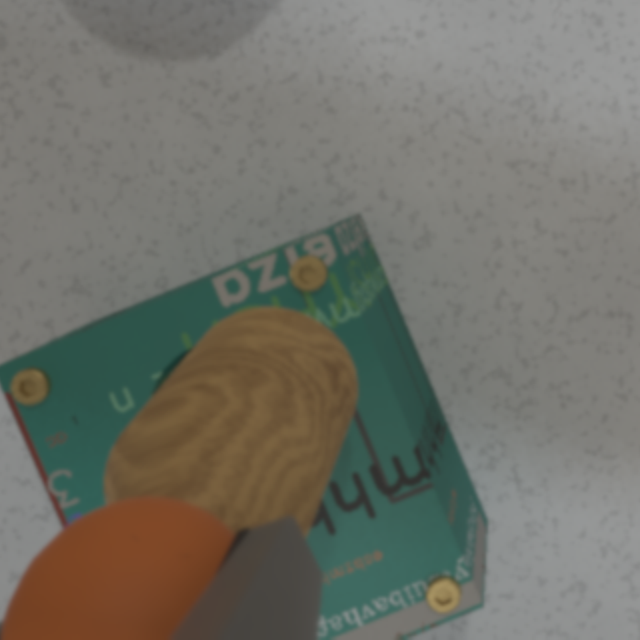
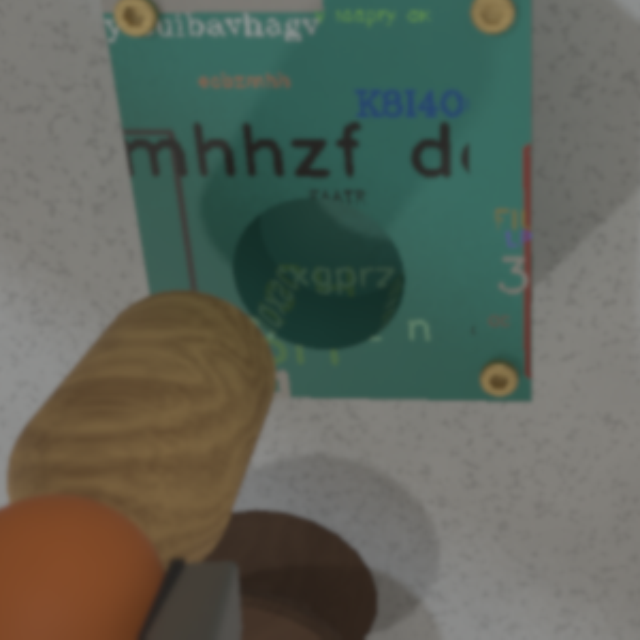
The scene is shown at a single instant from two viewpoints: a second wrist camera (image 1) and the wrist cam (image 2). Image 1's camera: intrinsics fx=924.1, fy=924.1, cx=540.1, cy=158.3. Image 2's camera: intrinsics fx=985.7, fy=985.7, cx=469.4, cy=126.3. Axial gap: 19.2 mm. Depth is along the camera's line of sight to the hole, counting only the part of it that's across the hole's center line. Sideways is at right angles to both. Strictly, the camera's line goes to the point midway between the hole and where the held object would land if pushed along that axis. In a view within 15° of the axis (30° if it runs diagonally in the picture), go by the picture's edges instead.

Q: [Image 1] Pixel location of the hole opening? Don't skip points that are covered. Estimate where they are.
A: (228, 417)

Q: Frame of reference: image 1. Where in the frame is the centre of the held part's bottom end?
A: (273, 385)

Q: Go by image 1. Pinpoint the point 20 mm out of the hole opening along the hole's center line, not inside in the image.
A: (189, 457)

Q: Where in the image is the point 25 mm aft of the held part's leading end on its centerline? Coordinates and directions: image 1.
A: (223, 471)

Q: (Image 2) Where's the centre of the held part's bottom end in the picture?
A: (186, 373)

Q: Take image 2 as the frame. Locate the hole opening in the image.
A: (318, 276)

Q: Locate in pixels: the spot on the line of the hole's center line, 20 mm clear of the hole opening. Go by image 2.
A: (290, 346)

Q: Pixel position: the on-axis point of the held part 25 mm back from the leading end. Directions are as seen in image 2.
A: (133, 465)

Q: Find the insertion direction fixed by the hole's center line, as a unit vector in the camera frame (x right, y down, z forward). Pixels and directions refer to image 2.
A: [0.06, -0.37, 0.93]

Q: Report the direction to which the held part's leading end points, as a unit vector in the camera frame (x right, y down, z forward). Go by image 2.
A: [-0.02, -0.21, 0.98]

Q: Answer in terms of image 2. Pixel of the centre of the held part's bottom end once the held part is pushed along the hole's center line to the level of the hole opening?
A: (224, 304)

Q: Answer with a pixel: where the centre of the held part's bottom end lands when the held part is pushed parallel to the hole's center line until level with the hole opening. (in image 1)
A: (301, 355)

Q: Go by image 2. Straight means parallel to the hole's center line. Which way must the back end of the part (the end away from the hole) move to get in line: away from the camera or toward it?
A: Away from the camera

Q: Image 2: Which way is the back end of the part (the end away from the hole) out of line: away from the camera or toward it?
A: Toward it

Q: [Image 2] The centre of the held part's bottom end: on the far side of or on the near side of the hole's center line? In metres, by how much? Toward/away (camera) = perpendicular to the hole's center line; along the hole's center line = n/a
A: 0.012 m to the far side

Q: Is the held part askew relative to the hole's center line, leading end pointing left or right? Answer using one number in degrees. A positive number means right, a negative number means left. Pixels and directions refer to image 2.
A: 0
